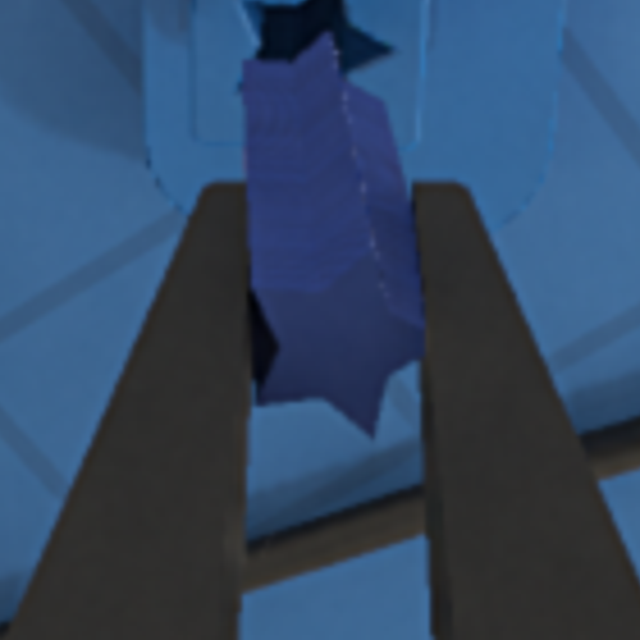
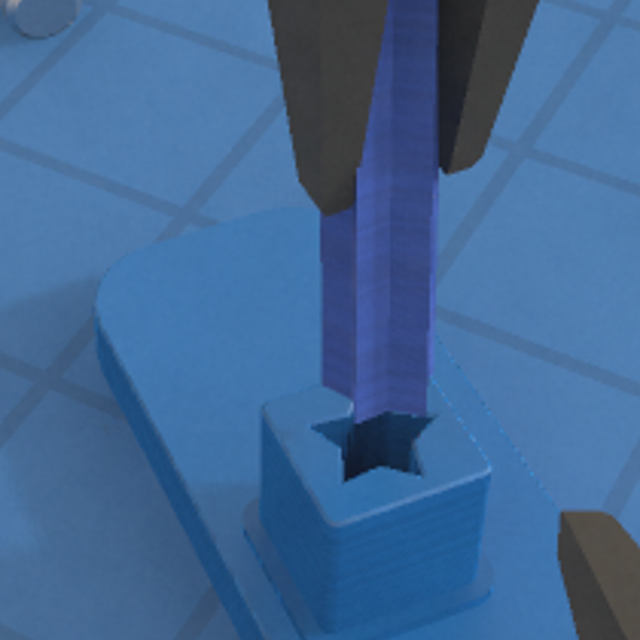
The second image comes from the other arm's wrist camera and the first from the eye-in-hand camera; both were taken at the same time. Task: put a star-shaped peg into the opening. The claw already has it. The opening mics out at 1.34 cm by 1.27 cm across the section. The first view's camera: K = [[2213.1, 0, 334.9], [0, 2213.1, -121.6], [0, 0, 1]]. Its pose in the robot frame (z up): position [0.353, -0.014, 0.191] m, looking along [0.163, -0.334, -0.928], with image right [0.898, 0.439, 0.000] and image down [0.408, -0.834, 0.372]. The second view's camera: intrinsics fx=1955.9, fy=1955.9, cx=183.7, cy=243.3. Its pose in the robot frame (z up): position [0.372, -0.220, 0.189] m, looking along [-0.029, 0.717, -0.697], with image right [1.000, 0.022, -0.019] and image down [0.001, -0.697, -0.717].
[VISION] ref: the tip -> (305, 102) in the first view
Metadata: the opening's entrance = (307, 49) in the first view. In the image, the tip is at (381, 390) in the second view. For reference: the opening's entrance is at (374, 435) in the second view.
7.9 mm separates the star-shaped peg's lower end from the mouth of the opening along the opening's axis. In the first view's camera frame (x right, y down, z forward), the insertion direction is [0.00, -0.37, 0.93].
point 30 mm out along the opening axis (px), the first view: (302, 244)
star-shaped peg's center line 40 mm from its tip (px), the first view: (333, 298)
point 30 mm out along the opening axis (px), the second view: (390, 229)
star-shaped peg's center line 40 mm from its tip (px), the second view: (385, 40)
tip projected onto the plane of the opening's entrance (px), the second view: (377, 440)
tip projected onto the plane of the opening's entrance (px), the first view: (307, 57)

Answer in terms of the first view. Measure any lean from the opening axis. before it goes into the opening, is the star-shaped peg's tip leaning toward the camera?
no

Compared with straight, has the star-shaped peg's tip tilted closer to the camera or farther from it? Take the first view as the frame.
Farther from the camera.

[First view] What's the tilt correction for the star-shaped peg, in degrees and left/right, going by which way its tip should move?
3° right

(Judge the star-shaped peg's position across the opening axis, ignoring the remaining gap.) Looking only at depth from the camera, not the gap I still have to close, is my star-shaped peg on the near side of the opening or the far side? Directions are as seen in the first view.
It's on the far side.

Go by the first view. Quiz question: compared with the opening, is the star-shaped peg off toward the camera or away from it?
Away from it

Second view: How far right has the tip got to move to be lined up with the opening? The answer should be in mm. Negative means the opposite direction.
0
